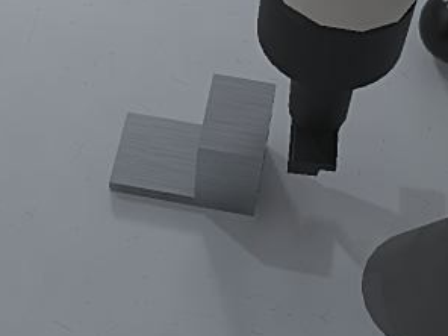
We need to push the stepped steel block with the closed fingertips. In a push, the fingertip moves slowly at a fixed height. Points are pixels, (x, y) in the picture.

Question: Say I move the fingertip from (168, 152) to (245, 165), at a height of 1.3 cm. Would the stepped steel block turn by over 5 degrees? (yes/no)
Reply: no
